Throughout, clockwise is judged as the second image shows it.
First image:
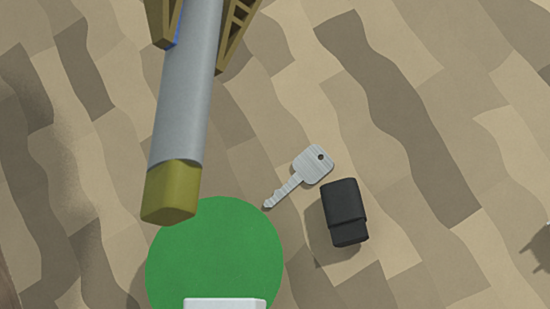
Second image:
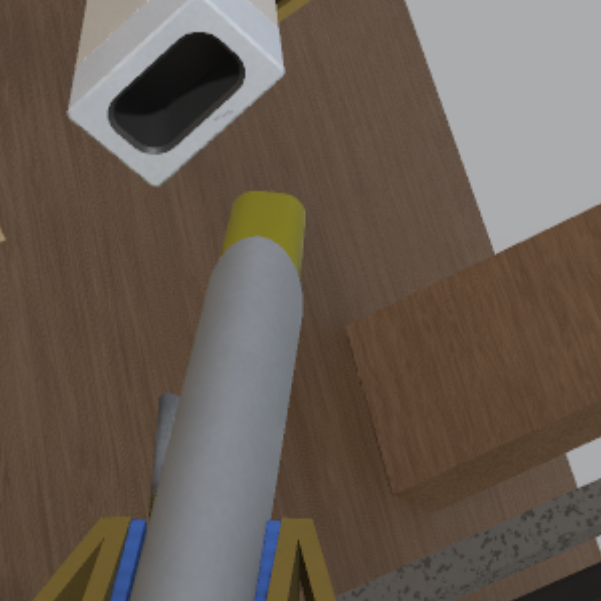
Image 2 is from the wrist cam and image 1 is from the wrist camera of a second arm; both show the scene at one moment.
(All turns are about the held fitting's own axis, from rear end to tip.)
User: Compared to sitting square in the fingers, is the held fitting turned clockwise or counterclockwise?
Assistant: Clockwise
